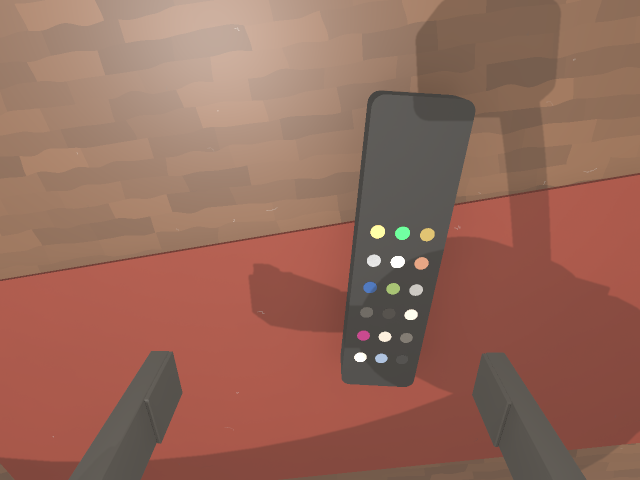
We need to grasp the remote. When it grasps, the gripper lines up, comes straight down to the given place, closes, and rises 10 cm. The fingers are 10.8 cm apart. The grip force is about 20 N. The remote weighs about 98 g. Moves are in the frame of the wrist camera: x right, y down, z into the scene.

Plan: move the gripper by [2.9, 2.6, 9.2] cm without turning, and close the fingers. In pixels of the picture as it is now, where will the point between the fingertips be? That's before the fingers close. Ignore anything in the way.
[371, 363]

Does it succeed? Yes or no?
Yes
